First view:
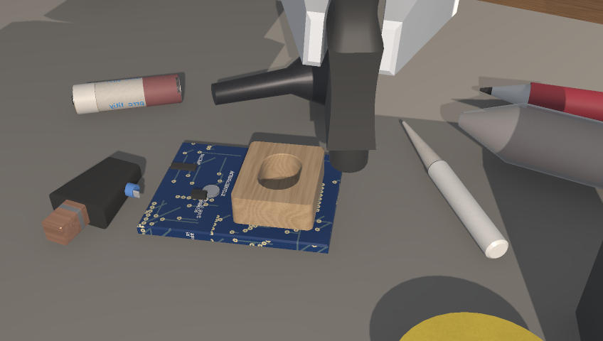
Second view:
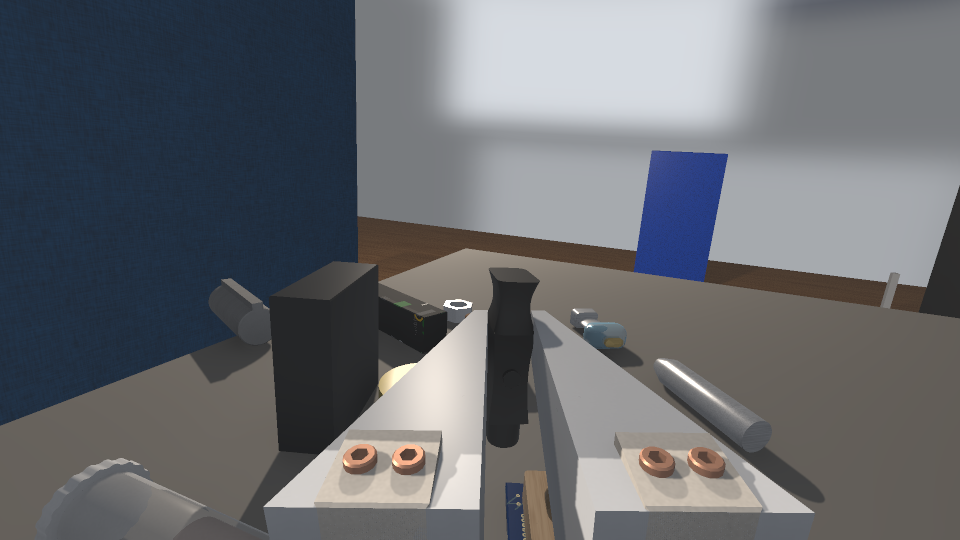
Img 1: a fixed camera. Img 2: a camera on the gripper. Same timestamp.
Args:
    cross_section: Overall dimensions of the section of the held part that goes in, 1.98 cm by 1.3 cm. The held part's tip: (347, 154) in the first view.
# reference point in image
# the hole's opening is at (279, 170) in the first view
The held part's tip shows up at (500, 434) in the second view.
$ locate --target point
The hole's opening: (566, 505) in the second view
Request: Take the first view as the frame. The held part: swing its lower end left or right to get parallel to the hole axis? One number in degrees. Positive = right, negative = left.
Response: 0

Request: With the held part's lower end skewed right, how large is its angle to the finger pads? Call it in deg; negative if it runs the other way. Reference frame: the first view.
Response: 3

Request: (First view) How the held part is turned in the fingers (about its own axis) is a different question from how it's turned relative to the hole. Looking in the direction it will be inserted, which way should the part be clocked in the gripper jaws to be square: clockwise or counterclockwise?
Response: Clockwise

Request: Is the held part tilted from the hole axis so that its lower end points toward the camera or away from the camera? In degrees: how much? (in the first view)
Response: away, 3°

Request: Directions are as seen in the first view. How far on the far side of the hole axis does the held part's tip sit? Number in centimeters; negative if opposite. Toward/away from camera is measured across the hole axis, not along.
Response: -1.7

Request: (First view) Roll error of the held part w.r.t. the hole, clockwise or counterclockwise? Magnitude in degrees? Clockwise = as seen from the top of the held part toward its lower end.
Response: counterclockwise, 9°

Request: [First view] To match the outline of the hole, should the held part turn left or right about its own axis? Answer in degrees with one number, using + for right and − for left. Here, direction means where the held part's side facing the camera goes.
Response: -9

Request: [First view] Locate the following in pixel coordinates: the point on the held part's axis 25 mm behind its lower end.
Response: (350, 93)

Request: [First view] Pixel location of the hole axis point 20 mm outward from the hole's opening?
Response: (278, 126)

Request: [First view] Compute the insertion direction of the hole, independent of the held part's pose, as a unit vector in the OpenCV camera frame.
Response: [0.00, 0.80, 0.60]

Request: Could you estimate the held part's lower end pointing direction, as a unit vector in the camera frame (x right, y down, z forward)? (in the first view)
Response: [0.01, 0.76, 0.65]

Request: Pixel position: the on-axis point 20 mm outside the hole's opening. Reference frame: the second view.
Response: (572, 461)

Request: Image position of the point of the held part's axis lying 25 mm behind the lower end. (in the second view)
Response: (505, 376)

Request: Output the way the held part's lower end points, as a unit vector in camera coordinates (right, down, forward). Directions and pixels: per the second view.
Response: [-0.06, 0.98, 0.18]

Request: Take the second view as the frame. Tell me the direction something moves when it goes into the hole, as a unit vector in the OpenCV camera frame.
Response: [-0.06, 0.97, 0.24]

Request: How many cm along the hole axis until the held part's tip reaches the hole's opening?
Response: 2.0 cm

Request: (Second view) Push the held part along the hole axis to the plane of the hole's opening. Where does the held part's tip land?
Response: (497, 476)

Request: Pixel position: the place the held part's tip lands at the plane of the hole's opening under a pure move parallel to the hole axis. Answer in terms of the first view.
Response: (345, 200)

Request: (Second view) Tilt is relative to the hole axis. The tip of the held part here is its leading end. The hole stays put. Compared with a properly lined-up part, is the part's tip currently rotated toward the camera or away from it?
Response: The tip is rotated 3° toward the camera.

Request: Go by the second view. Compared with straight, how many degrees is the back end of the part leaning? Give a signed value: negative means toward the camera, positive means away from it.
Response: +3°
